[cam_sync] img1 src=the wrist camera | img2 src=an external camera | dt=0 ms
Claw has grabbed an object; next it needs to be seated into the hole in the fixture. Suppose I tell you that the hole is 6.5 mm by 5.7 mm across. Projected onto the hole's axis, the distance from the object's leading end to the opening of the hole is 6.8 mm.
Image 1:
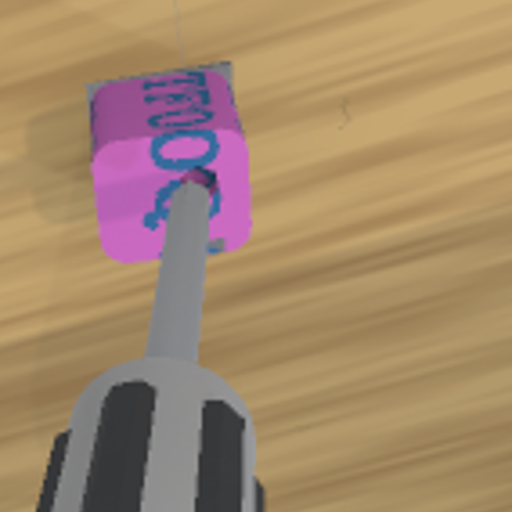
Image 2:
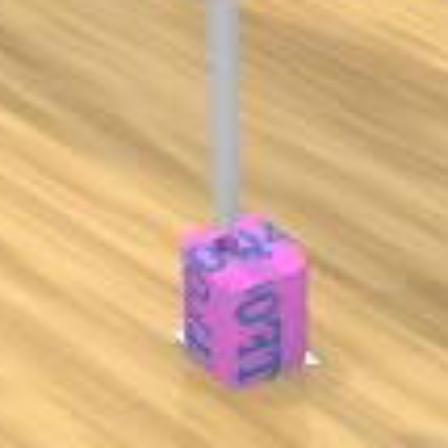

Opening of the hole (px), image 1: [199, 184]
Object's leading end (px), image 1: [191, 198]
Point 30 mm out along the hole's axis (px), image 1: [216, 270]
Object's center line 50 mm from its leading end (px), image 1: [172, 344]
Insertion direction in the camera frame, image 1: [0.06, -0.53, 0.84]
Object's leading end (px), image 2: [227, 224]
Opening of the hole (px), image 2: [226, 244]
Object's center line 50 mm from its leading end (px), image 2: [223, 50]
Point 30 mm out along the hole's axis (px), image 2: [224, 132]
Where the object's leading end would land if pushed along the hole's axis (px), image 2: [228, 249]
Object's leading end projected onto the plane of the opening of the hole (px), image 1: [188, 181]
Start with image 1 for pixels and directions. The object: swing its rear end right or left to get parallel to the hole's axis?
Right
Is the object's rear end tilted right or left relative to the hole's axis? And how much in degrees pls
Left, 6°
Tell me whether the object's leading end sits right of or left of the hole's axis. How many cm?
Left, 0.16 cm
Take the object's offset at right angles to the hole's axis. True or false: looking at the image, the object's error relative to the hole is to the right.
False
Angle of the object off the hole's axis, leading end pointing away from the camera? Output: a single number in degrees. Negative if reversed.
5
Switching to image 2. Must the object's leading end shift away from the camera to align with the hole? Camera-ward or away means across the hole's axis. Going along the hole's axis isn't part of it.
Yes
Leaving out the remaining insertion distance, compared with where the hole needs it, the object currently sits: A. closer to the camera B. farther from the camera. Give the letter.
A
